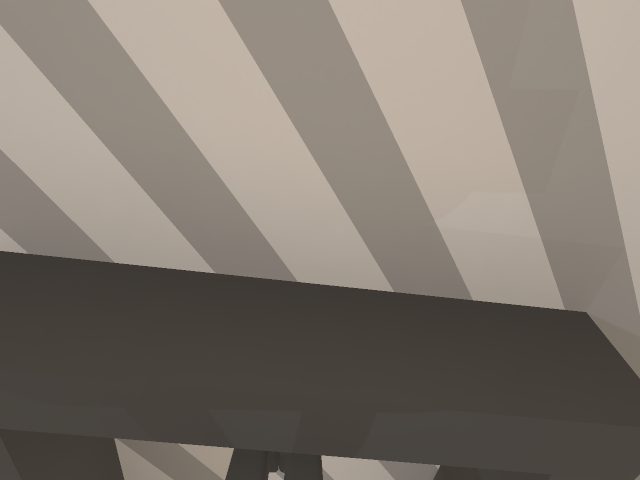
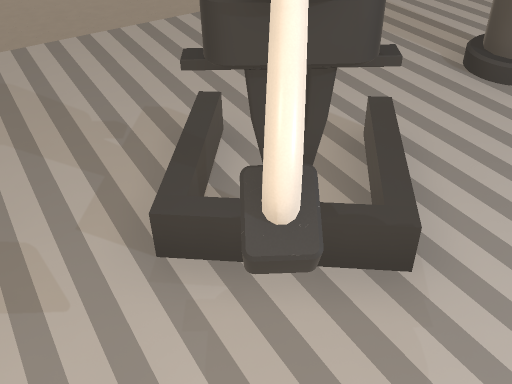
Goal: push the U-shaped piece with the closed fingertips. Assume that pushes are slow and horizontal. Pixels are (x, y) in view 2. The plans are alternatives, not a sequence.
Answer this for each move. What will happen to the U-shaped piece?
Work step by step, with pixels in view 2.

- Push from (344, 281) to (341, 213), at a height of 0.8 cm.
Center of mass: (287, 182)
Looking along the push, its line passes 3.6 cm right of the center of mass.
Pushing on the right turns it counterclockwise.
Answer: It slides, and turns counterclockwise by about 15° (seen from above).

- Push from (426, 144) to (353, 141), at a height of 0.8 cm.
Center of mass: (287, 182)
Looking along the push, its line passes 7.1 cm right of the center of mass.
Pushing on the right turns it counterclockwise.
Answer: It slides, and turns counterclockwise by about 15° (seen from above).

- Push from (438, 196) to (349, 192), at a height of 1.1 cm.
Center of mass: (287, 182)
Looking along the push, its line passes 0.2 cm right of the center of mass.
That leaves almost no lever to turn it.
Answer: It slides along with almost no turn.

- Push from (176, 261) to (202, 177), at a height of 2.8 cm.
Center of mass: (287, 182)
Looking along the push, its line passes 5.4 cm left of the center of mass.
Pushing on the left turns it clockwise.
Answer: It slides, and turns clockwise by about 20° (seen from above).

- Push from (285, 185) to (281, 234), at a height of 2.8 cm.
Center of mass: (287, 182)
The line of the push goes through the center of mass.
That leaves almost no lever to turn it.
Answer: It slides along with almost no turn.
